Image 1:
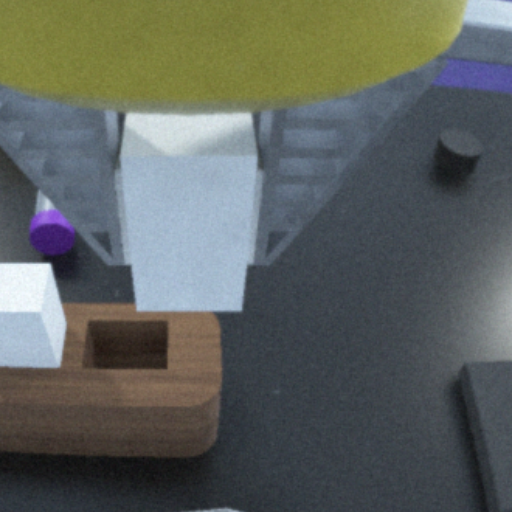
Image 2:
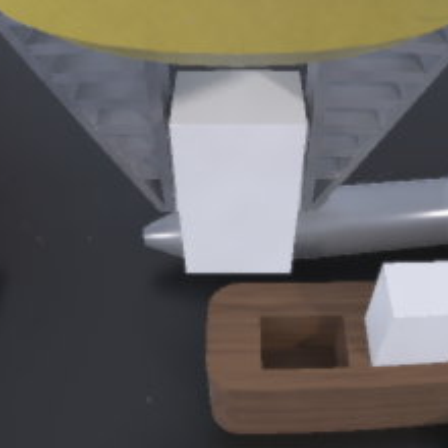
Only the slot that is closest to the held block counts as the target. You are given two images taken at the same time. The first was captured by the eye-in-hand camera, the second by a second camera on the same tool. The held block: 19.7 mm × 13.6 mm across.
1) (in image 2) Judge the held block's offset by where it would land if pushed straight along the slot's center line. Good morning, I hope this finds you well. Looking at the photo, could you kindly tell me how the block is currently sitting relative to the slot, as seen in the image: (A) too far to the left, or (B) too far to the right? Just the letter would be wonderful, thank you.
A
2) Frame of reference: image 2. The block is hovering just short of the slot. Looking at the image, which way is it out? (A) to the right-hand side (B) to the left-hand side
B
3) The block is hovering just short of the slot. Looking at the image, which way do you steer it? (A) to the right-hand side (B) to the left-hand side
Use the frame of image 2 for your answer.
A
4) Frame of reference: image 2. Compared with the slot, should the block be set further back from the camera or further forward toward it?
Further forward
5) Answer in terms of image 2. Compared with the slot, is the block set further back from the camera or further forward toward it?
Further back
